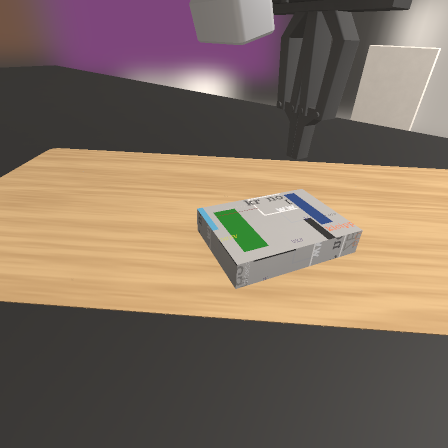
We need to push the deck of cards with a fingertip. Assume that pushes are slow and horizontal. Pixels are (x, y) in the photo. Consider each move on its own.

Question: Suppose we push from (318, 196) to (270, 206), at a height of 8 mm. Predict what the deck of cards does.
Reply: It slides, and turns counterclockwise by about 20° (seen from above).

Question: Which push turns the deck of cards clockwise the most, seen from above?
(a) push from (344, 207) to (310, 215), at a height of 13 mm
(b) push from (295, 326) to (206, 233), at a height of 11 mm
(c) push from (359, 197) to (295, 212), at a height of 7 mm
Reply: (b)

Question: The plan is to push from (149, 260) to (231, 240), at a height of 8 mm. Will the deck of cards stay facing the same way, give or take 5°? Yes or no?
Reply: Yes

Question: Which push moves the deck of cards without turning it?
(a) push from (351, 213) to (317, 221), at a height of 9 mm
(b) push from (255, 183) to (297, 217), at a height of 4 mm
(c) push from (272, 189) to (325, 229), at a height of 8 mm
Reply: (a)
